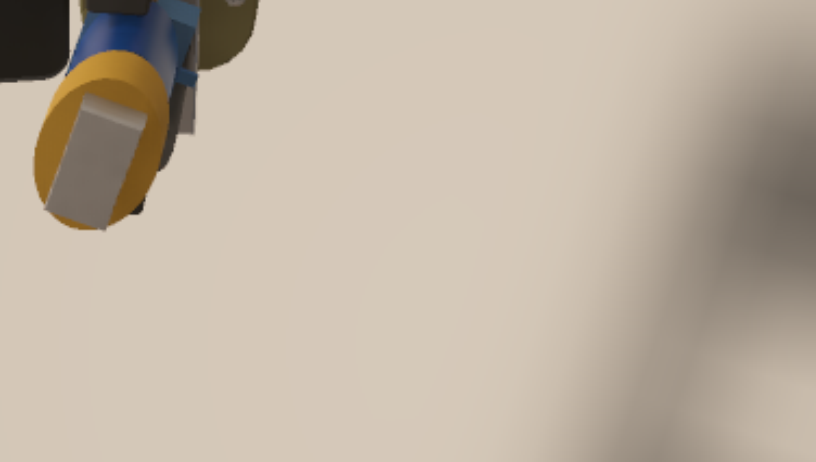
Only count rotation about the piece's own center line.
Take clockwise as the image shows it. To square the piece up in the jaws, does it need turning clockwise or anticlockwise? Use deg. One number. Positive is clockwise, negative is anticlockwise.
-17
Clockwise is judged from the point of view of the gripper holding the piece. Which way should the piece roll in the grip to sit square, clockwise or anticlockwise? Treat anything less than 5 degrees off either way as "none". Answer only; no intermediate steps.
clockwise
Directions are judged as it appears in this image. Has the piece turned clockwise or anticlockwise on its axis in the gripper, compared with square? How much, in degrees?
17 degrees clockwise
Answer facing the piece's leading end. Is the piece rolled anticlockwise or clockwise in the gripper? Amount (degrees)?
17 degrees clockwise
